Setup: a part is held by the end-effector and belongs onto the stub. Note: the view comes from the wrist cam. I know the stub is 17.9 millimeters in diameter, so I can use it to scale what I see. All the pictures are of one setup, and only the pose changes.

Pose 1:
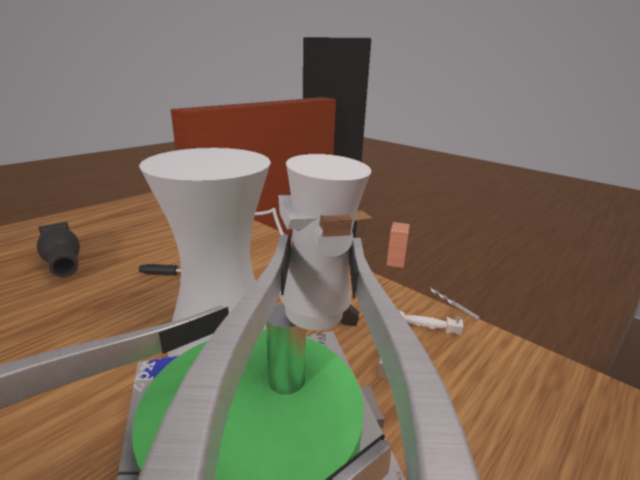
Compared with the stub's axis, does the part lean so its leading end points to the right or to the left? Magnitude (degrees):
3° left

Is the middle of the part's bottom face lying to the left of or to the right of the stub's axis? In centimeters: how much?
1.22 cm right
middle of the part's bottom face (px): [313, 311]
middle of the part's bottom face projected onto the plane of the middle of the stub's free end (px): [313, 313]
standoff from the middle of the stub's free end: 0.09 cm

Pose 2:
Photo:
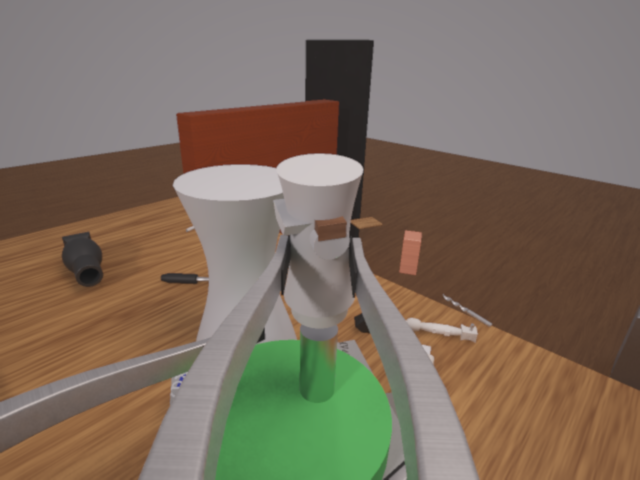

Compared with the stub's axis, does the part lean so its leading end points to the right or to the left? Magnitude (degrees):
1° right

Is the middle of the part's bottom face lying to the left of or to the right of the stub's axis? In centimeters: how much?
0.00 cm
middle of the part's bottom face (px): [319, 308]
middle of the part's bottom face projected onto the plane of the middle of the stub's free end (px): [318, 332]
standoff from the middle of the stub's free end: 1.32 cm

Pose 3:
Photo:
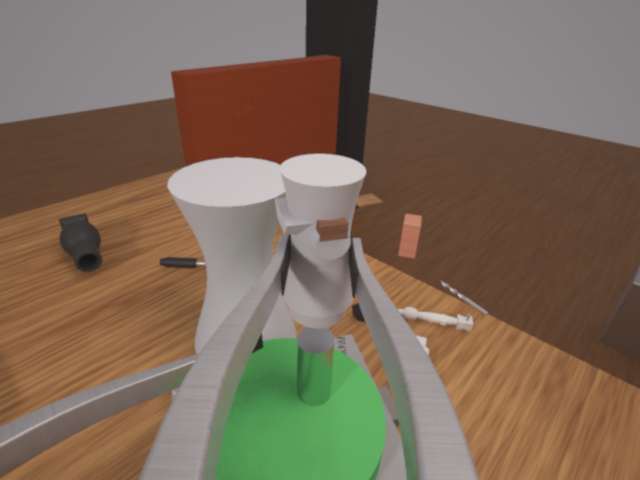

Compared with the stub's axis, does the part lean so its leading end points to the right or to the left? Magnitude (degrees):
0°

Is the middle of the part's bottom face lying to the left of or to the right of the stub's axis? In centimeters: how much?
0.03 cm right
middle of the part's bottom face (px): [317, 308]
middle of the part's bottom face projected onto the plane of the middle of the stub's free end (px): [316, 339]
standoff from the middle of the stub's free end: 1.94 cm

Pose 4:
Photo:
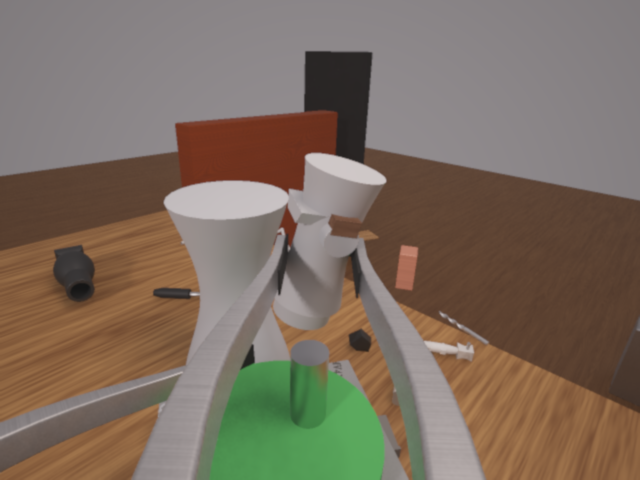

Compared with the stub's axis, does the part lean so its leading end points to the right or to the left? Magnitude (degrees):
14° left

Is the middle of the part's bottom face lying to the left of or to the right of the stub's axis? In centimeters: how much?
0.43 cm left
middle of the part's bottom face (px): [301, 311]
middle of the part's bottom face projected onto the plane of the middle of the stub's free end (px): [300, 349]
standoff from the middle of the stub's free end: 2.11 cm

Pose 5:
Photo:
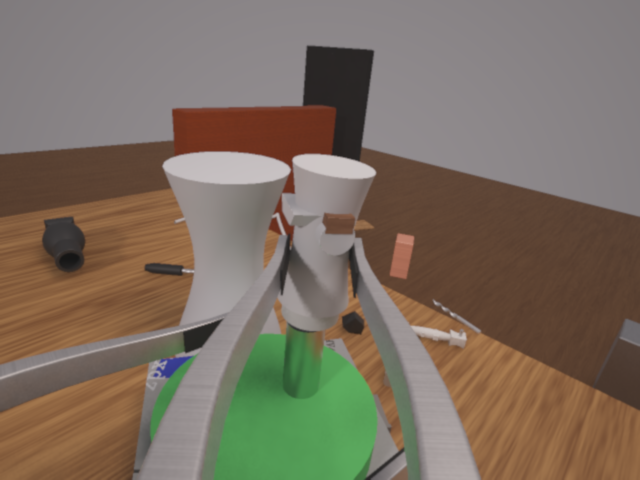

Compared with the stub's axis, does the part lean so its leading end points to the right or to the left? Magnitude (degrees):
3° left

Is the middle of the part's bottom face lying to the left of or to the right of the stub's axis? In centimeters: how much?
0.12 cm right
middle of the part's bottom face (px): [310, 313]
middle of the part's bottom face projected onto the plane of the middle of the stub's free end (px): [309, 322]
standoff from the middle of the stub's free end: 0.52 cm

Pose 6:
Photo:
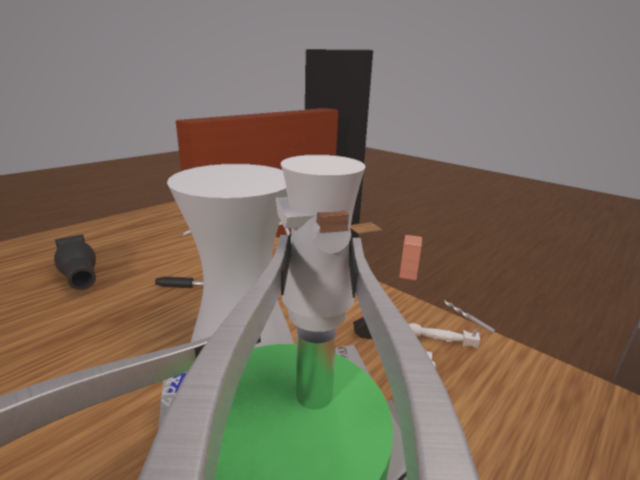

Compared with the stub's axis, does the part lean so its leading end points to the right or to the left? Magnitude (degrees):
0°

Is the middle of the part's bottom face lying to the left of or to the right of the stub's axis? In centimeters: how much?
0.00 cm
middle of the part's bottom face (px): [317, 314]
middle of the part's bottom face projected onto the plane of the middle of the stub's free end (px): [316, 330]
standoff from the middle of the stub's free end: 0.88 cm

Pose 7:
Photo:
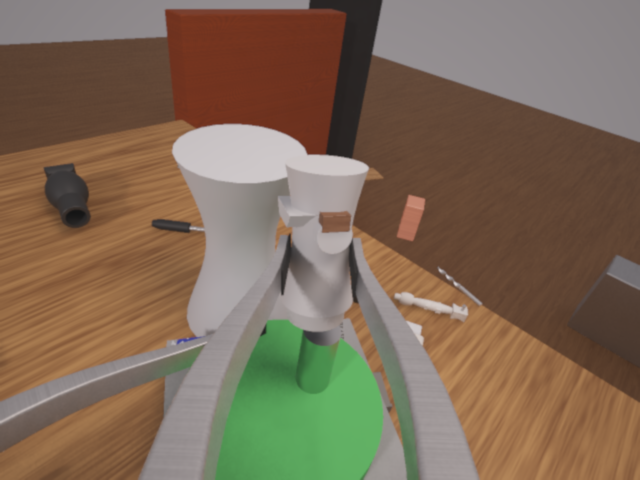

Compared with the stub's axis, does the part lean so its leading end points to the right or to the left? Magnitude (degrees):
5° right

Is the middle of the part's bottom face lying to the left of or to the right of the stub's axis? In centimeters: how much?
0.45 cm left
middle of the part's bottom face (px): [315, 314]
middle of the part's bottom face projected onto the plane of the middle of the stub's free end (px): [311, 332]
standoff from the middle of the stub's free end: 1.22 cm

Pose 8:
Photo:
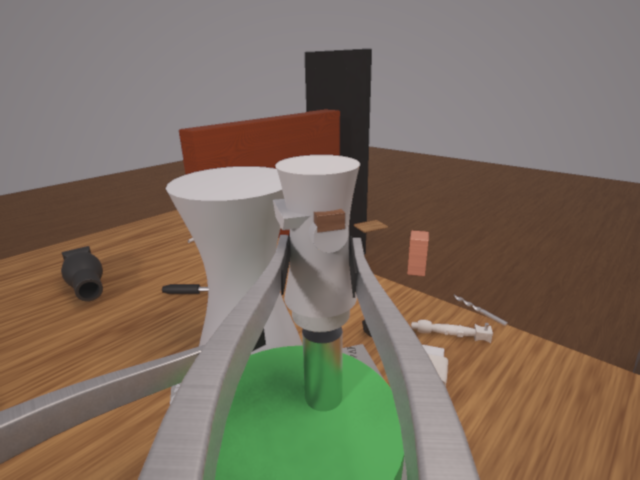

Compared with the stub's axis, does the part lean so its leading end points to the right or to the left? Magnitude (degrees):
0°

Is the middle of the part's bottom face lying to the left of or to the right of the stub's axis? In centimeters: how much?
0.05 cm left
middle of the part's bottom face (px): [320, 314]
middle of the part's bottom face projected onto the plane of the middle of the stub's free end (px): [321, 326]
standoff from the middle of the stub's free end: 0.65 cm
